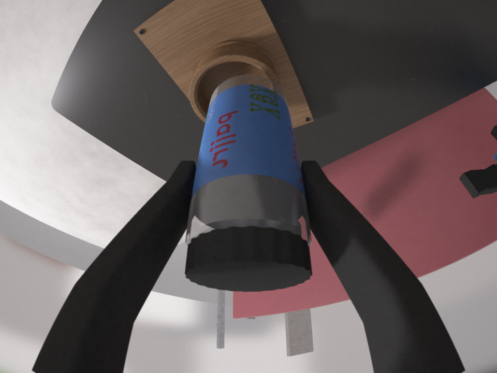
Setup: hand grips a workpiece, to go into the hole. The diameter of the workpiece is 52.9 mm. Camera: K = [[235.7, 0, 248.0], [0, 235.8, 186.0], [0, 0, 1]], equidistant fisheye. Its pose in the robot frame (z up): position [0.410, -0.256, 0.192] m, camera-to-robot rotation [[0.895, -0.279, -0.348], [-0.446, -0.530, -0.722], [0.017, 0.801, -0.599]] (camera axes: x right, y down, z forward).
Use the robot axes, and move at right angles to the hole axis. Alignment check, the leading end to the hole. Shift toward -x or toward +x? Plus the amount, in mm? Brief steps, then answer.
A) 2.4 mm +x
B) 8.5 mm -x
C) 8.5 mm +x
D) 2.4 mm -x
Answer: Move to the right ≈ -9.5 mm, along [0.88, -0.47, 0.00]
Move away from the viewer ≈ 0.4 mm, along [-0.47, -0.88, 0.00]
x: -9.5 × 0.88 + 0.4 × -0.47 = -8.5 mm
=> B
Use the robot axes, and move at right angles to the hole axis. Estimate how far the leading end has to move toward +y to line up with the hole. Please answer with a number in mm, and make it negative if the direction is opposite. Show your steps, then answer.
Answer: Move to the right ≈ -9.5 mm, along [0.88, -0.47, 0.00]
Move away from the viewer ≈ 0.4 mm, along [-0.47, -0.88, 0.00]
y: -9.5 × -0.47 + 0.4 × -0.88 = 4.1 mm
=> 4.1
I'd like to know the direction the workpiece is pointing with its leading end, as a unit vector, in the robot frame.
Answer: [0.02, 0.00, -1.00]
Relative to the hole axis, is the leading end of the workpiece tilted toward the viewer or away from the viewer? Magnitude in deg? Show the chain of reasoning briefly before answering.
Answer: If it were straight, the workpiece would be seen about 34° from end-on
It's seen about 34° from end-on
Its back end leans 34 - 34 = 0°
=> 0°
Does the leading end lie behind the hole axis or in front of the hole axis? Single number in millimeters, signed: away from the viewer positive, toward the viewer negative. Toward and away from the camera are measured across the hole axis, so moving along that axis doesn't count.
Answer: -0.4
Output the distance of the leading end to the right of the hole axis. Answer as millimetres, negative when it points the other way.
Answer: 9.5
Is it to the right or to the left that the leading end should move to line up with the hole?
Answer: left
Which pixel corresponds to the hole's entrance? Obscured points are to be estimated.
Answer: (235, 97)
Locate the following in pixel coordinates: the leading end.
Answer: (248, 106)
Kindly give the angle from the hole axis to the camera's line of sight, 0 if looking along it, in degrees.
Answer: 32°
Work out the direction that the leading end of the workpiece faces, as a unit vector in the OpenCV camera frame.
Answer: [0.00, -0.81, 0.59]
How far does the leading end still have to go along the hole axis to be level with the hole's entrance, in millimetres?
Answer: 13.1 mm
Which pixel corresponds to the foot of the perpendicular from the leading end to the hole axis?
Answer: (234, 107)
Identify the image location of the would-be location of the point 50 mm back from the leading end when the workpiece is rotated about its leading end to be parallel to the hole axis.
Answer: (250, 159)
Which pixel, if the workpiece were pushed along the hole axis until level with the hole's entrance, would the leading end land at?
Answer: (248, 97)
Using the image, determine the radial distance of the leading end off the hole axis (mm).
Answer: 9.5 mm
